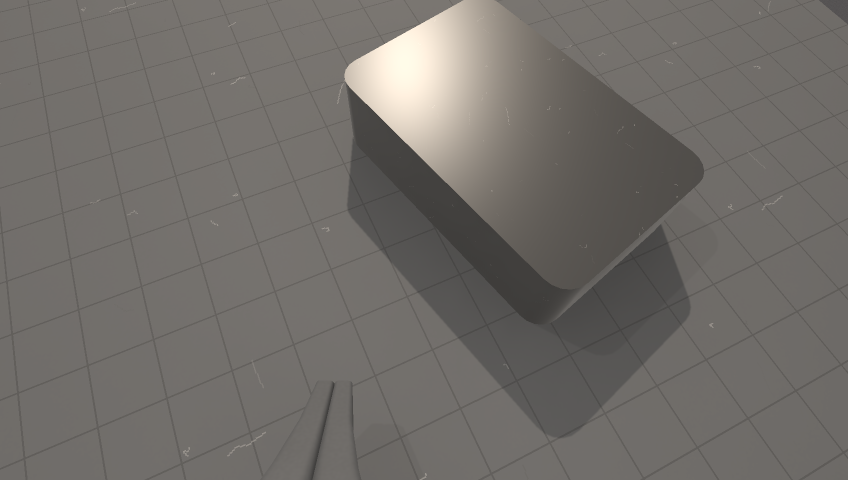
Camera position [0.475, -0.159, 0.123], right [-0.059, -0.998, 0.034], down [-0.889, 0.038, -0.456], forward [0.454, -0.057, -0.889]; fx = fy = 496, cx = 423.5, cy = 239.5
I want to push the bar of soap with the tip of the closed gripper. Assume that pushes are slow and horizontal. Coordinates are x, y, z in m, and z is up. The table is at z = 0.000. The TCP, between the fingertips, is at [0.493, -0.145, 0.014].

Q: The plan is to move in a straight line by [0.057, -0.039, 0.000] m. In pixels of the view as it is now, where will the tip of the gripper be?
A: [486, 173]

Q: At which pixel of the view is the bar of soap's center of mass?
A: [508, 148]

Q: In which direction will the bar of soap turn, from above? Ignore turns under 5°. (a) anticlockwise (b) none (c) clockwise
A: b

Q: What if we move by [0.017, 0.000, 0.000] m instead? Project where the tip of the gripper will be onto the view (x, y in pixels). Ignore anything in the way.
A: [337, 326]

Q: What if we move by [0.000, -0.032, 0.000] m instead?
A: [487, 394]
